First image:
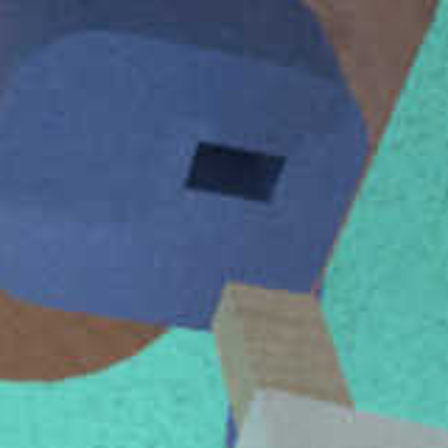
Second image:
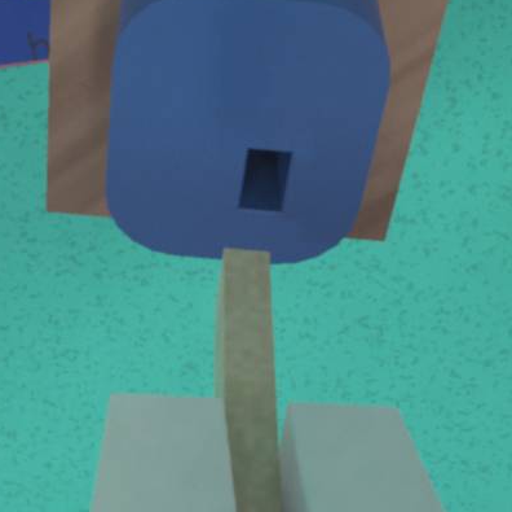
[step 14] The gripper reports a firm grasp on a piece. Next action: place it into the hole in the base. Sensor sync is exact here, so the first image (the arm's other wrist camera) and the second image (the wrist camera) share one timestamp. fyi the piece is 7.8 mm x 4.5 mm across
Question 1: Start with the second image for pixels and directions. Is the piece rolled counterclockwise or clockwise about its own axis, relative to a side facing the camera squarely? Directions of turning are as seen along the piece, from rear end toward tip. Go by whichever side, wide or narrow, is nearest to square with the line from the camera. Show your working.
Across its tip, its midline runs from [219, 276] to [263, 280]
Square to the camera, that would run from [219, 279] to [263, 277]
So it's rolled about 8° clockwise
=> Clockwise
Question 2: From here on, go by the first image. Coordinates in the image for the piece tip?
[263, 308]
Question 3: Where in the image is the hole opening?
[235, 173]
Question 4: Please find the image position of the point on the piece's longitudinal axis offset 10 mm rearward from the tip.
[286, 385]
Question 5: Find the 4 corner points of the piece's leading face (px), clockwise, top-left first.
[227, 279], [316, 294], [298, 336], [210, 322]
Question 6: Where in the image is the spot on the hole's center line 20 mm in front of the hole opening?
[275, 306]
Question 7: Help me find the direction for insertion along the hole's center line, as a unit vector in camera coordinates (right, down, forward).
[-0.14, -0.63, 0.76]
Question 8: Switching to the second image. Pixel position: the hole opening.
[265, 182]
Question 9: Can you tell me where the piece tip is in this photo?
[241, 278]
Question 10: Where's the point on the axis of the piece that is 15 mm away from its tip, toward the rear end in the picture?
[243, 382]
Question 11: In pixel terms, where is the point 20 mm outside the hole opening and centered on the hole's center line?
[270, 299]
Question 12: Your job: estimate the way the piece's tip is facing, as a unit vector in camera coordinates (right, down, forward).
[0.04, -0.67, 0.74]
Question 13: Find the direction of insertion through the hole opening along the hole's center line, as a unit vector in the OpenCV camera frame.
[0.04, -0.67, 0.74]
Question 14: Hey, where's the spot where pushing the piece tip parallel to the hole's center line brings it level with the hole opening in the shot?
[239, 184]
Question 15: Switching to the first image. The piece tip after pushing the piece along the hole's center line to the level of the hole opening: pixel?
[231, 200]
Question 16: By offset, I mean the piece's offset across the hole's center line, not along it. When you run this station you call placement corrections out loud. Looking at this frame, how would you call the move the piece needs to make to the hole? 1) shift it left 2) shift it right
2
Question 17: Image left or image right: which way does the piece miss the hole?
Image left
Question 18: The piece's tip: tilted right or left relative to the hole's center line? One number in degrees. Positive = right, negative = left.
0
